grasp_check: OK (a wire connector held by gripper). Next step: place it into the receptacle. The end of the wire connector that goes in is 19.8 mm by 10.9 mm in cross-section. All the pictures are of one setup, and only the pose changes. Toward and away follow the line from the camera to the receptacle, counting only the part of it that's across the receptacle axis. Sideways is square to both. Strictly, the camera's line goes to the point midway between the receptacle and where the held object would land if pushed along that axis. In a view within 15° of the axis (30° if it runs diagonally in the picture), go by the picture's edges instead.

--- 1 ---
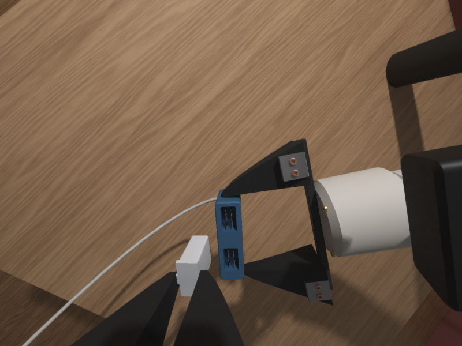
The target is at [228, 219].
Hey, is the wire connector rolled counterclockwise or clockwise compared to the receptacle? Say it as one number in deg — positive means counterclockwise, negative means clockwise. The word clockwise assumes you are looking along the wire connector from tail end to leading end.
1
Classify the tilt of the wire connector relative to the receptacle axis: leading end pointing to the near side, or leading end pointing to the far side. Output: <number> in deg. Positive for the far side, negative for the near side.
-5
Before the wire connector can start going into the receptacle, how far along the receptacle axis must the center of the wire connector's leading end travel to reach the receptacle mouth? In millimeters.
23.3 mm

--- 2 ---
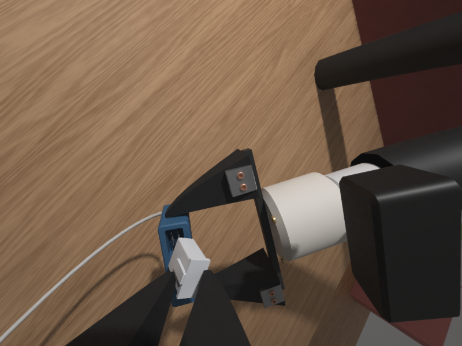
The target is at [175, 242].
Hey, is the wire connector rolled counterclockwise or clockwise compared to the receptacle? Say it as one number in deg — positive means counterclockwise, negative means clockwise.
-27
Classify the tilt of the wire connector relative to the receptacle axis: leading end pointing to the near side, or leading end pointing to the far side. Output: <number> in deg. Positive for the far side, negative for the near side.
2
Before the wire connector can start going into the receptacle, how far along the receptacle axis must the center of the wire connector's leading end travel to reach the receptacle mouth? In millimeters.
8.8 mm

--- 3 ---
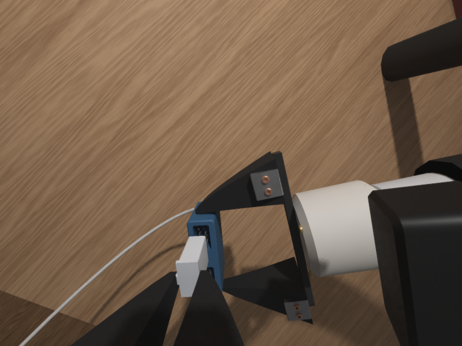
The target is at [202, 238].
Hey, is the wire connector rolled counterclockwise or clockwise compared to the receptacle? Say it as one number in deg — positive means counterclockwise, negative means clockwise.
0
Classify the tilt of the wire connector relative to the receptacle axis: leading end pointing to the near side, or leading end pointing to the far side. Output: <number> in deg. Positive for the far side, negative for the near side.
0
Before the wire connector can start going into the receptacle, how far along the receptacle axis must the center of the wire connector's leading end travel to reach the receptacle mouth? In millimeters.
12.5 mm

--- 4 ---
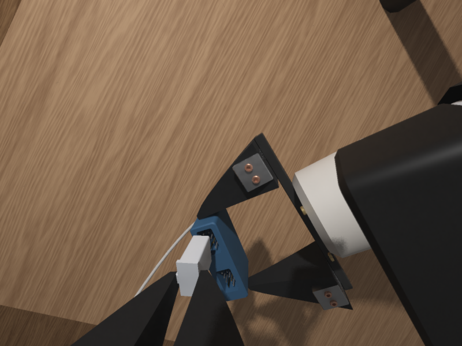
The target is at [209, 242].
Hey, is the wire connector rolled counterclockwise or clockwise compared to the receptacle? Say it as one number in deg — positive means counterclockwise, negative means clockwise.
-19
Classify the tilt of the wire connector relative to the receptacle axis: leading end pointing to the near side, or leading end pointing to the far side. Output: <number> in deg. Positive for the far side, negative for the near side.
0
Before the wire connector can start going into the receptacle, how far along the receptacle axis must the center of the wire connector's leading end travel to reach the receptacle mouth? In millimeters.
9.3 mm

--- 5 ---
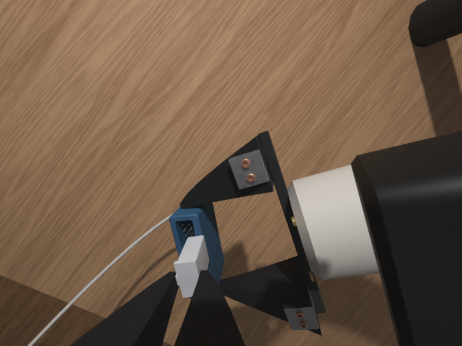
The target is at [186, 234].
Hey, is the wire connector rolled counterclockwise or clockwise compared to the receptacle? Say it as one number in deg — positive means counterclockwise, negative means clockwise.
0
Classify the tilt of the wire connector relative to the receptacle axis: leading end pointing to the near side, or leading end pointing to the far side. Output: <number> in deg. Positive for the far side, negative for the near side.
4
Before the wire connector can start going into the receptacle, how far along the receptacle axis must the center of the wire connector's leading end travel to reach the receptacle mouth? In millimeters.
0.7 mm

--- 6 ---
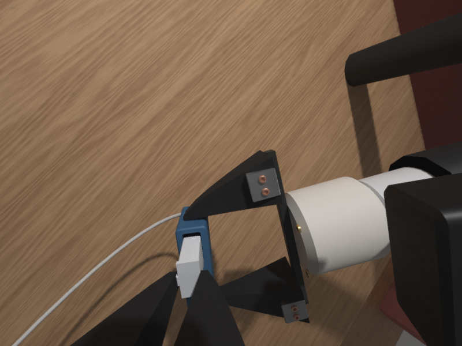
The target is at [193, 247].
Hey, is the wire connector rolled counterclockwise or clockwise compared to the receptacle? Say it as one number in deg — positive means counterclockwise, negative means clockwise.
0
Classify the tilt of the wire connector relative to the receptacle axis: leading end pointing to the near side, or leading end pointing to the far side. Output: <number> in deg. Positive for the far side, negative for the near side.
0
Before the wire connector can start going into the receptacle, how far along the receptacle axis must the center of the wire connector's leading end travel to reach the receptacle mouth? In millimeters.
0.2 mm

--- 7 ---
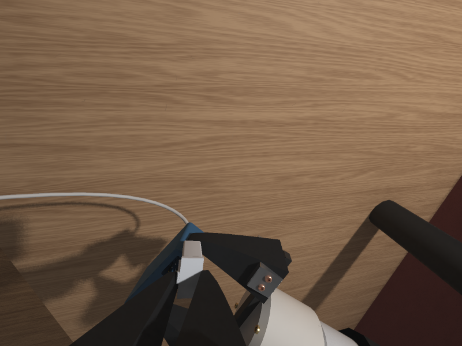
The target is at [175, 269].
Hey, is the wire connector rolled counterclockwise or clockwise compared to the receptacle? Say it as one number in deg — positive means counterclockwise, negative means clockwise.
33
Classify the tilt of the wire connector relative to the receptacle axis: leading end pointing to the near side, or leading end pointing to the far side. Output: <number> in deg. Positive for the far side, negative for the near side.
17
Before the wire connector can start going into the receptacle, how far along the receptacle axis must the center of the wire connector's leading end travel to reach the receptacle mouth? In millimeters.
3.5 mm

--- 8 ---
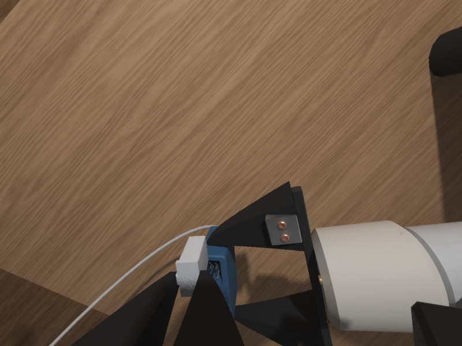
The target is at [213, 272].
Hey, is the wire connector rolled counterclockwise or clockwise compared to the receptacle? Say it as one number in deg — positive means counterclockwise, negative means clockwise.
0
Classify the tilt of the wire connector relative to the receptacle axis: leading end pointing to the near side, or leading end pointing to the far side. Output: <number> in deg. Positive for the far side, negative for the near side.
5
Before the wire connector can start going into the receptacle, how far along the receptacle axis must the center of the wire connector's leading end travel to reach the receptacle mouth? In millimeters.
2.2 mm
